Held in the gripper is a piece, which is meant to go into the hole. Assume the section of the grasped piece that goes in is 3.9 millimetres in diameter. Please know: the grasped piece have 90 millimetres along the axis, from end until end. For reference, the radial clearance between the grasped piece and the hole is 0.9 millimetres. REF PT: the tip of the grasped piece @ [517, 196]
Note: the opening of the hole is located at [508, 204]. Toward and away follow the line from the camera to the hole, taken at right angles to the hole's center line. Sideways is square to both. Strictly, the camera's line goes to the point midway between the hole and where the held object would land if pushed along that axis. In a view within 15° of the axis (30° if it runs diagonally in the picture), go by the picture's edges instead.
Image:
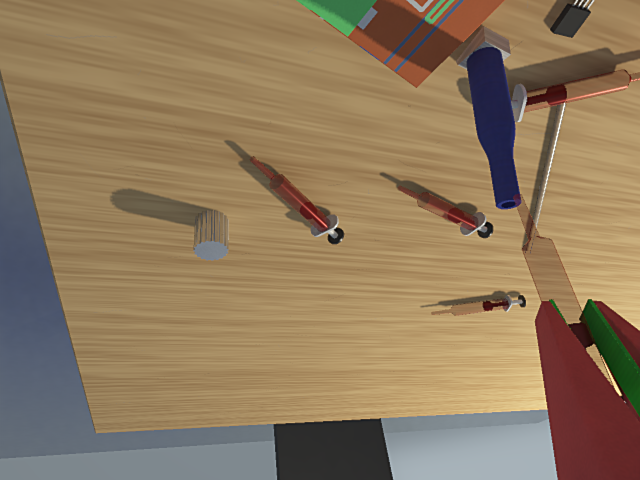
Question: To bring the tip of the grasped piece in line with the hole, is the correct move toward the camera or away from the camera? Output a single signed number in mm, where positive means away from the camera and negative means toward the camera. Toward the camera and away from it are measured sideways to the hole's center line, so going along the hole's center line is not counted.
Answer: 8.6
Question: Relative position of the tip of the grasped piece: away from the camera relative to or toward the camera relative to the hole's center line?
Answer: toward
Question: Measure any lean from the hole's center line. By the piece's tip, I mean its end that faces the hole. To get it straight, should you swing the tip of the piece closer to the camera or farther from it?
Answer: closer
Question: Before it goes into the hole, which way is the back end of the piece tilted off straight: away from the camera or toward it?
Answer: The back end is tilted 7° toward the camera.
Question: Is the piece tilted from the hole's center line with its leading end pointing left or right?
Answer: left
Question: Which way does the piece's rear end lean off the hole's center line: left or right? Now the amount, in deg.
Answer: right, 9°
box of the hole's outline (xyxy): [501, 201, 516, 207]
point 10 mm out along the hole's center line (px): [512, 227]
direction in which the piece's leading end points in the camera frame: [-0.08, -0.85, 0.52]
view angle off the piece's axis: 59°
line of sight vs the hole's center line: 66°
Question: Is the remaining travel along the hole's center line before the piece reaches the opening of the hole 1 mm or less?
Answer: yes
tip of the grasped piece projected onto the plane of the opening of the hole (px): [517, 193]
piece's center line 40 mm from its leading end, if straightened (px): [536, 299]
